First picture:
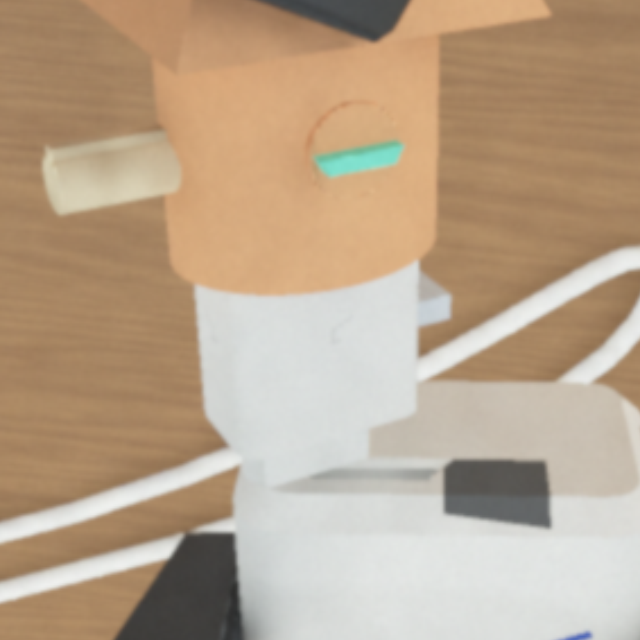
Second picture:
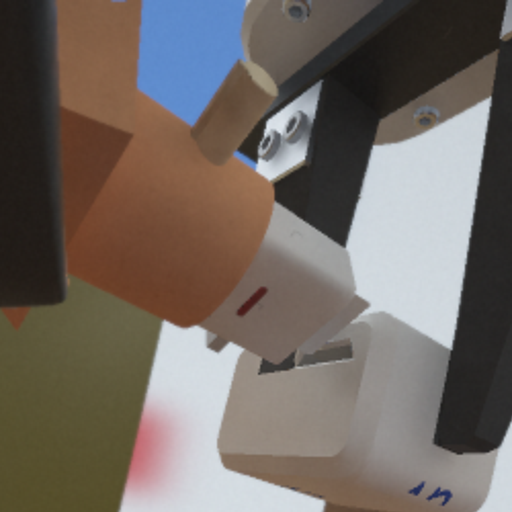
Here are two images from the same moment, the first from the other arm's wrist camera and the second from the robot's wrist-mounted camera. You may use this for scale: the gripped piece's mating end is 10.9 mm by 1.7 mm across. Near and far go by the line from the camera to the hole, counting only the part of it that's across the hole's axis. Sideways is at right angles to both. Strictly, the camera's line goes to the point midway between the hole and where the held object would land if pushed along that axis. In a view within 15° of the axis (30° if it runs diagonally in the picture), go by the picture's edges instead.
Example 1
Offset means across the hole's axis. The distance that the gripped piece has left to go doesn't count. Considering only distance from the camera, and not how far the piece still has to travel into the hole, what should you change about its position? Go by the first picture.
Move it farther from the camera
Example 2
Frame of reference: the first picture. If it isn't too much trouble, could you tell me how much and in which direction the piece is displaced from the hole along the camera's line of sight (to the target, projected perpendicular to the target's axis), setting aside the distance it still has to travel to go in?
2 mm toward the camera
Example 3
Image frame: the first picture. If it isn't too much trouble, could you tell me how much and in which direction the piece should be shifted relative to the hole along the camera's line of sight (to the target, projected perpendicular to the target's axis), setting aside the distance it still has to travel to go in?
2 mm away from the camera
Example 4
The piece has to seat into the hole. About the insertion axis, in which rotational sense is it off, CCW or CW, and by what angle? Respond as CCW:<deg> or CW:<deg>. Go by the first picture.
CCW:30
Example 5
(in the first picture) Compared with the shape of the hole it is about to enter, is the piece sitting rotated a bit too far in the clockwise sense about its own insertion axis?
No
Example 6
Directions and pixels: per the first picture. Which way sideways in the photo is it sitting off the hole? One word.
left
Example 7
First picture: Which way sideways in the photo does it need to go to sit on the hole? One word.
right
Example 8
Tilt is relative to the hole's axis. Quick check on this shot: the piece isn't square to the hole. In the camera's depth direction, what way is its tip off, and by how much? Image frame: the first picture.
Away from the camera, 2°
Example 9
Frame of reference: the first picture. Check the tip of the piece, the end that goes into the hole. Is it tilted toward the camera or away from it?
Away from it
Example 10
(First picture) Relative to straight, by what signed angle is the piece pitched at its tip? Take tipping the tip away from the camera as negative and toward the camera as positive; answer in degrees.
-2°
